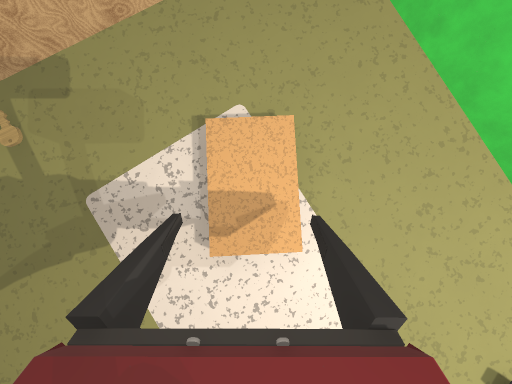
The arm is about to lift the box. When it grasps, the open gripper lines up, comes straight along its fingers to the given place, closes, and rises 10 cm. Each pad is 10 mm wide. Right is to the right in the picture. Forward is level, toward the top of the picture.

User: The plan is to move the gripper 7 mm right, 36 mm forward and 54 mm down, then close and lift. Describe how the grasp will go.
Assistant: It's held firmly, and lifts cleanly.

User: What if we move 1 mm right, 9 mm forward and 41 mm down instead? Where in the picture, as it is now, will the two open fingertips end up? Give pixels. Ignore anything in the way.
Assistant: (197, 206) and (299, 207)

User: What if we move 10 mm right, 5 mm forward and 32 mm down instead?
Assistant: (204, 210) and (310, 212)
